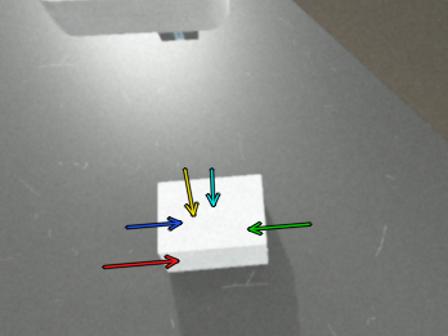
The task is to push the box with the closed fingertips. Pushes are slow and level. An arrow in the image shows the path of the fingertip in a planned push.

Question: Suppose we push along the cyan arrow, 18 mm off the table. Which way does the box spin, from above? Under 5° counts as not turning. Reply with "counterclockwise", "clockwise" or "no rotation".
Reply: no rotation
